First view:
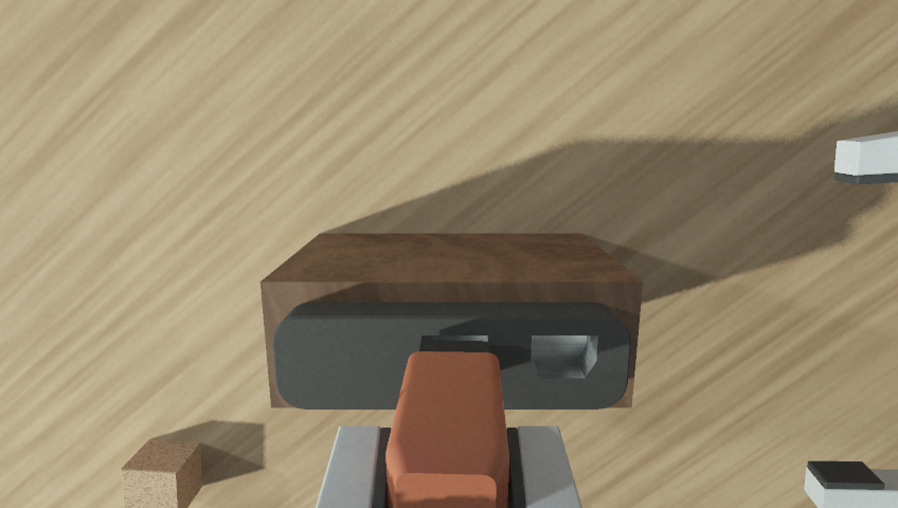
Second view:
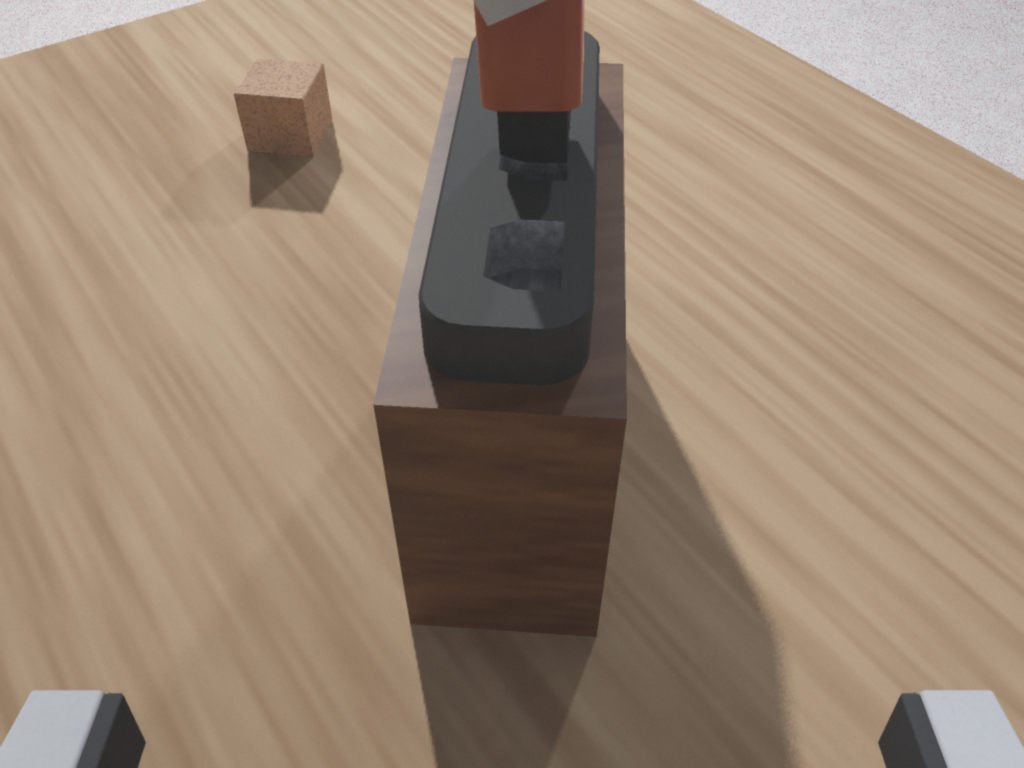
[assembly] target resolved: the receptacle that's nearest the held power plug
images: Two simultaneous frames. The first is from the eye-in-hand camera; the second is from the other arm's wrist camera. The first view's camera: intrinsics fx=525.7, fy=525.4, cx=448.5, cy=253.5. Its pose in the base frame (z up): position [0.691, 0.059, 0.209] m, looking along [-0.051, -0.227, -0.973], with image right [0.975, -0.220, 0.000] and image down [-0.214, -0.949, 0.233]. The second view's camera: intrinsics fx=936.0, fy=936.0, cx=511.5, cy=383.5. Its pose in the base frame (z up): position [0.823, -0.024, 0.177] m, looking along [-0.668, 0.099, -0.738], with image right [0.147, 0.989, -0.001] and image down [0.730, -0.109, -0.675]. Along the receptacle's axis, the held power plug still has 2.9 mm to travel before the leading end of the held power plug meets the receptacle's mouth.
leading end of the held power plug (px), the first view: [454, 361]
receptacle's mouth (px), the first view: [454, 356]
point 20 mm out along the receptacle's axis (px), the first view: [455, 394]
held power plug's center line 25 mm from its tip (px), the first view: [451, 417]
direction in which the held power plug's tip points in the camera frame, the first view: [0.04, -0.28, 0.96]
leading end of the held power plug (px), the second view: [535, 137]
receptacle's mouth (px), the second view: [535, 151]
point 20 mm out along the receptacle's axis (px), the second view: [537, 47]
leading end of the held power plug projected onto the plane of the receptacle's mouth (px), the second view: [535, 151]
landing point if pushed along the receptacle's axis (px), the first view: [454, 356]
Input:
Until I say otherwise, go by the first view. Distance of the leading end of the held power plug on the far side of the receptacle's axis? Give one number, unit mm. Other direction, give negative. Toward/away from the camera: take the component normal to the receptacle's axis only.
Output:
-0.1
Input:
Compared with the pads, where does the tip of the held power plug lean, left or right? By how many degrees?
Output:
2 deg right
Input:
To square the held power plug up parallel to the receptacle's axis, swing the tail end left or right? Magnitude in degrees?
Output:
2 deg right
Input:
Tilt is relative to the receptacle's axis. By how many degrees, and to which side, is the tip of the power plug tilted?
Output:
2° to the right
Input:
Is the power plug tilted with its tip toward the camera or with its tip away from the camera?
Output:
It's tilted 3° with its tip toward the camera.
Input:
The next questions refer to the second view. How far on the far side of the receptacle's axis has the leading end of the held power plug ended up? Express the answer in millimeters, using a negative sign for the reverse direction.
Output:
0.0
